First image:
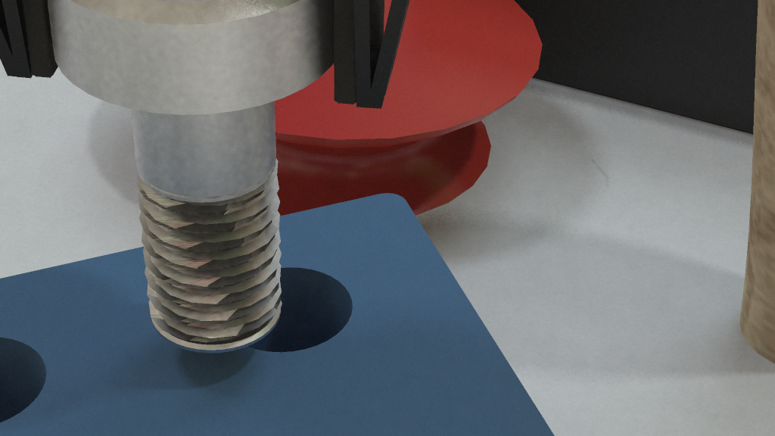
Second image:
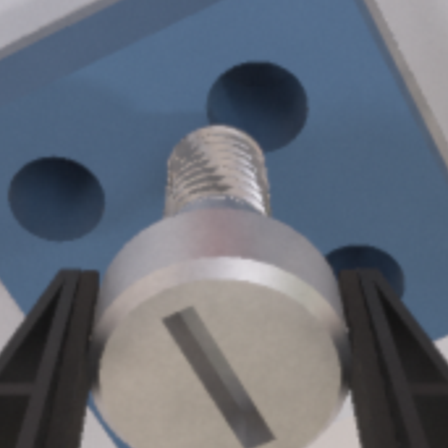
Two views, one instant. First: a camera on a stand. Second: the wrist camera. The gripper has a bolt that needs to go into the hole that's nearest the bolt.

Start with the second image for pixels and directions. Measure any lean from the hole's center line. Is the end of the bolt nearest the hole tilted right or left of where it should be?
left
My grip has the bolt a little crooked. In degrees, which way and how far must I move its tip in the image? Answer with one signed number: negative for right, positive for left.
-2°
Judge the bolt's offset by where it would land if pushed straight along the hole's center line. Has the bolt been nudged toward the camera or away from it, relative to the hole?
Away from it
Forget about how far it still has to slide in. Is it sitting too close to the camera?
No
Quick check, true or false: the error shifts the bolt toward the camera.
False
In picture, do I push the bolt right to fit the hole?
Yes
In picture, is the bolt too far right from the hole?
No
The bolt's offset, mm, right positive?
-6.3 mm
